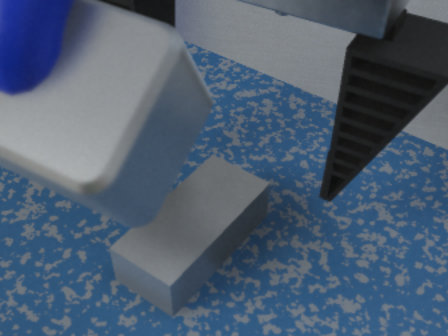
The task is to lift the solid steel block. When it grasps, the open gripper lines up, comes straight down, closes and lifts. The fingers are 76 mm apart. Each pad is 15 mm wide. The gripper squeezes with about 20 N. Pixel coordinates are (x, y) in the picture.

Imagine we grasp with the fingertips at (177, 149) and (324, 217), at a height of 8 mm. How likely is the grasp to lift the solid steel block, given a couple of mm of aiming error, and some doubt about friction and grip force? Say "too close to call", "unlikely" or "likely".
too close to call
